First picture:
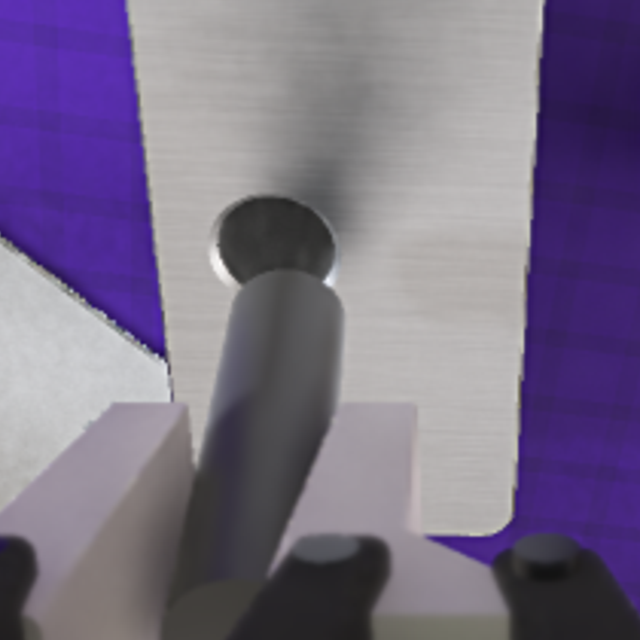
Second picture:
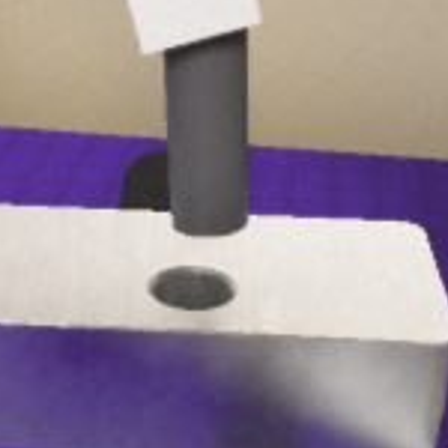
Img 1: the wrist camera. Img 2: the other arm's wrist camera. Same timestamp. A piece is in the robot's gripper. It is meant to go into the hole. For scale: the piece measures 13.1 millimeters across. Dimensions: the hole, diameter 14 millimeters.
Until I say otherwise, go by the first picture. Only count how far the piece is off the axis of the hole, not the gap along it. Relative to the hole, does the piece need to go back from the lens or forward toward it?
Forward toward the lens, 2 mm.
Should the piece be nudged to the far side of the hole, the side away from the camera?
No
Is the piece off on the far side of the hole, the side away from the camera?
Yes
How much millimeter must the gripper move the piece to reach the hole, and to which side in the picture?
3 mm to the left
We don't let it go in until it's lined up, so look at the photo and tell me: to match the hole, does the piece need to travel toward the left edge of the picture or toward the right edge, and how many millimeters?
Toward the left edge, 3 mm
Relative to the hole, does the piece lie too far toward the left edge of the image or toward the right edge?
It lies too far toward the right edge.
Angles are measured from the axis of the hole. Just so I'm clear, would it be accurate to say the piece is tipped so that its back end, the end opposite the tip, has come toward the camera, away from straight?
Yes
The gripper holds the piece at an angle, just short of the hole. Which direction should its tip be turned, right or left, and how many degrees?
Right, 2 degrees
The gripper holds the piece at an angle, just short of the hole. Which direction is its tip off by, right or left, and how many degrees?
Left, 2 degrees
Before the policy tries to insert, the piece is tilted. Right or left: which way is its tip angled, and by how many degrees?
Left, 2 degrees
